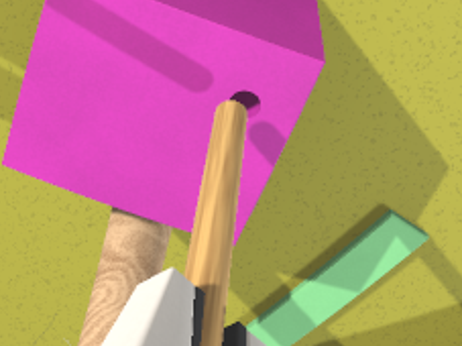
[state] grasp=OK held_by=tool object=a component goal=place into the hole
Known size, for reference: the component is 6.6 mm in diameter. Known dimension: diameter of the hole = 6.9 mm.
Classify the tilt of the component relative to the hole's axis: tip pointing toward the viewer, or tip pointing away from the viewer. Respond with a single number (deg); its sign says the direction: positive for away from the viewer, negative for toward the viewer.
+2

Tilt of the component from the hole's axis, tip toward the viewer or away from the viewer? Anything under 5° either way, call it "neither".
neither

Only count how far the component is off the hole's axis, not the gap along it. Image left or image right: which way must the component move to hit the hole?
Image right
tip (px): [231, 114]
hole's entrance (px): [244, 104]
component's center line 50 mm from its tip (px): [206, 280]
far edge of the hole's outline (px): [243, 118]
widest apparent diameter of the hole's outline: 33 px
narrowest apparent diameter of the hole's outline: 28 px
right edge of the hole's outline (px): [260, 106]
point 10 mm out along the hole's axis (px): [242, 130]
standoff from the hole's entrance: 0.0064 m
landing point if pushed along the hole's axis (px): [232, 98]
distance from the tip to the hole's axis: 0.0028 m
